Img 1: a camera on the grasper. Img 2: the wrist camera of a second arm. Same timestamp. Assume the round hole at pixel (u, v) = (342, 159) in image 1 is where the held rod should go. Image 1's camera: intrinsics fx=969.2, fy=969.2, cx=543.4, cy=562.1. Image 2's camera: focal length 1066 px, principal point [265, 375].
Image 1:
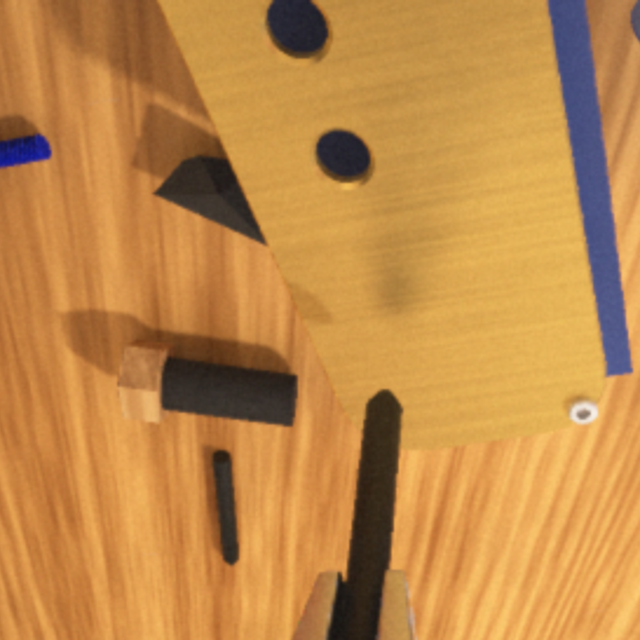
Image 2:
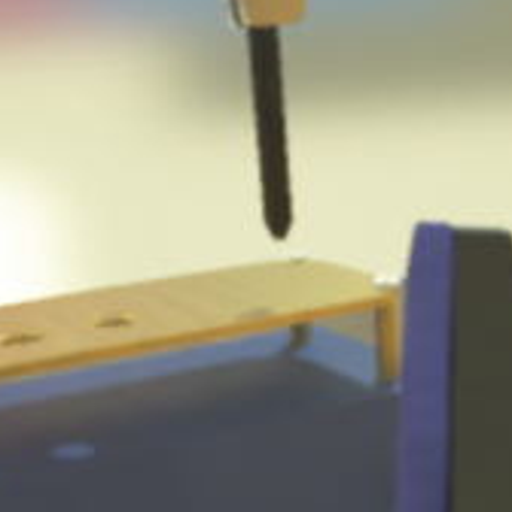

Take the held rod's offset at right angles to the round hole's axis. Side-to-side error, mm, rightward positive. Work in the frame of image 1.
12 mm
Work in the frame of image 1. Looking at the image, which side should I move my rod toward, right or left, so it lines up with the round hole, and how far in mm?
Left, 12 mm
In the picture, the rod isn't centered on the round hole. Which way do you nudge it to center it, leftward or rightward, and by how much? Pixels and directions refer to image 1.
Leftward, 12 mm
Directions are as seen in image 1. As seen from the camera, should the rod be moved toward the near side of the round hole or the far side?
near
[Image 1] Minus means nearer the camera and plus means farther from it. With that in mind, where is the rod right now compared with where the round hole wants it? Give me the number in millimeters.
+34 mm
